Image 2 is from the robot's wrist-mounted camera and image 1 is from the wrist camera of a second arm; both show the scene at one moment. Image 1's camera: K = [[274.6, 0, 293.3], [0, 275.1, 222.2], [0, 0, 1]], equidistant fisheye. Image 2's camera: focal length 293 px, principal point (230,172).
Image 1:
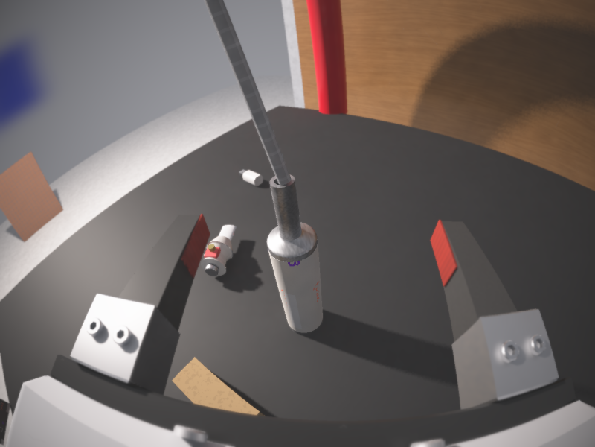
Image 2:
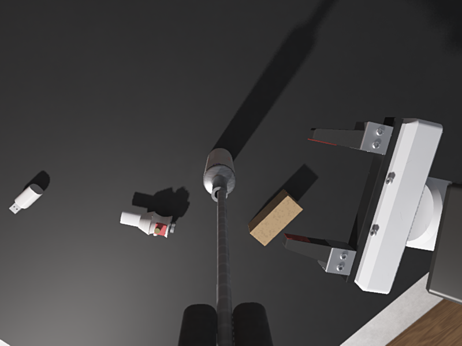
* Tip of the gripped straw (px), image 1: (284,180)
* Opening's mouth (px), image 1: (282,180)
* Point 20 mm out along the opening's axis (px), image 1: (275,138)
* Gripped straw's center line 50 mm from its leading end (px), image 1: (240,68)
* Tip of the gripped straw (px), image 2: (221,193)
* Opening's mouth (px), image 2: (219,194)
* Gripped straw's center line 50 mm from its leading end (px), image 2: (222,239)
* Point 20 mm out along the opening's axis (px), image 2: (219,204)
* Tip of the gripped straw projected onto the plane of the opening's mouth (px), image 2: (221,193)
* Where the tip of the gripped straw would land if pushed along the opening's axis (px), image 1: (284,181)

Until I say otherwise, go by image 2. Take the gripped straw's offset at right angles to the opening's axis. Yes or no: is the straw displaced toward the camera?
Yes

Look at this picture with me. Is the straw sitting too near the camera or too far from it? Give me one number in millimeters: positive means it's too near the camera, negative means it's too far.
+1.1 mm

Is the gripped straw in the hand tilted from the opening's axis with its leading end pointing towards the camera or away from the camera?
Towards

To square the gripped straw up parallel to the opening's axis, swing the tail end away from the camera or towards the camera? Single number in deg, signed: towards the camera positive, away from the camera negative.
10.3

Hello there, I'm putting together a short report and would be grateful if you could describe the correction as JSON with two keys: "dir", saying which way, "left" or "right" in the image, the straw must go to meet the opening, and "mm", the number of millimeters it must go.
{"dir": "left", "mm": 1.5}

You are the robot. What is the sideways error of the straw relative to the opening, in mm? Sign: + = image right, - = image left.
+1.5 mm

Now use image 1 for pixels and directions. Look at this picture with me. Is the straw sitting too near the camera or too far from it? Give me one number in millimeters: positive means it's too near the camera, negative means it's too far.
+1.5 mm

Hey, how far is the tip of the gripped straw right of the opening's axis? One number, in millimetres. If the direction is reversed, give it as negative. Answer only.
1.1

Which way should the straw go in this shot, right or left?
It should go left.
